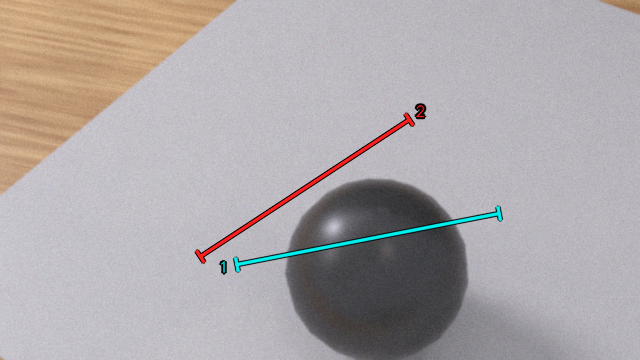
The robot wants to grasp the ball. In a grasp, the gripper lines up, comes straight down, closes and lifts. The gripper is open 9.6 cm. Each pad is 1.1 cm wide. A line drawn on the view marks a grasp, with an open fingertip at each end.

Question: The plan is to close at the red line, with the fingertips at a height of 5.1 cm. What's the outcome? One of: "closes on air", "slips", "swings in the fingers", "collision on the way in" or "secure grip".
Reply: closes on air

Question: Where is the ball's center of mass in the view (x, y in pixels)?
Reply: (376, 268)
